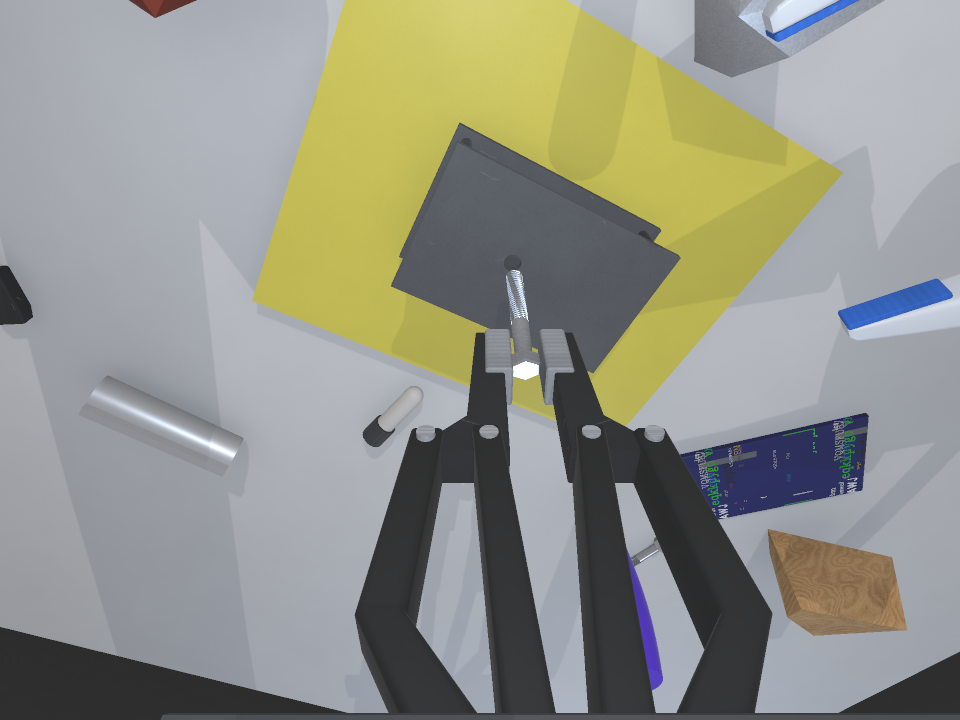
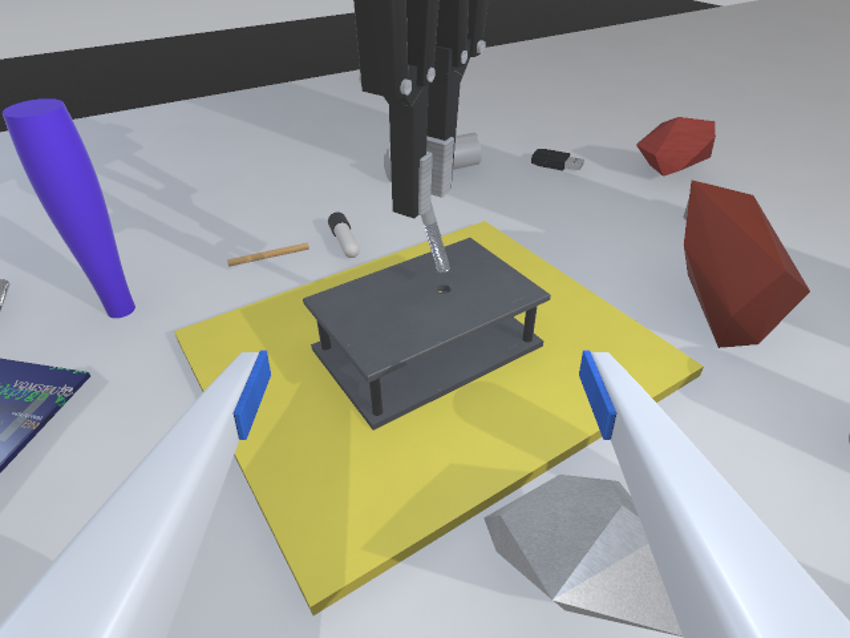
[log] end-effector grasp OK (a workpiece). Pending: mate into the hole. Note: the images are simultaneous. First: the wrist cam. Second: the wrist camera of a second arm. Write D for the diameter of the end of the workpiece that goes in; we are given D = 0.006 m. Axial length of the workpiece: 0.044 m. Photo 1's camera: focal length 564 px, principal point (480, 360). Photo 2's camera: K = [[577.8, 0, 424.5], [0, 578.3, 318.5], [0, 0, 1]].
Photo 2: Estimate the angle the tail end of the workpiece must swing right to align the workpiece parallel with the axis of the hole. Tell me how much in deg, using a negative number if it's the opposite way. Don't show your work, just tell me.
15
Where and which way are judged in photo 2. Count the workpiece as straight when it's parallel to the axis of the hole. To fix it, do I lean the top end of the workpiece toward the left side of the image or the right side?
Right side
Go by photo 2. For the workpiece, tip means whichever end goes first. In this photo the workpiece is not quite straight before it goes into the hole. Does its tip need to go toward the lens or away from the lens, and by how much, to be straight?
Away from the lens, 6°
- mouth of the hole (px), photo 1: (512, 263)
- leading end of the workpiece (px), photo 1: (514, 275)
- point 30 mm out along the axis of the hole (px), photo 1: (517, 300)
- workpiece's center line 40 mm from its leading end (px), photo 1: (524, 359)
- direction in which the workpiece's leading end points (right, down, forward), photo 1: [-0.04, -0.77, 0.64]
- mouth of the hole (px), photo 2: (443, 289)
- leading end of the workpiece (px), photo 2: (443, 269)
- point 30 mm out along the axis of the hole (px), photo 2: (444, 231)
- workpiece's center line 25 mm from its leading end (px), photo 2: (429, 219)
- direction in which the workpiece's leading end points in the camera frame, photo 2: [0.27, 0.81, 0.52]
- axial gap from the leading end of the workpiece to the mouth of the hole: 10.8 mm
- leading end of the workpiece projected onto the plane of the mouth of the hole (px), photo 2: (443, 289)
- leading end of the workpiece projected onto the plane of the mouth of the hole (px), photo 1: (512, 263)
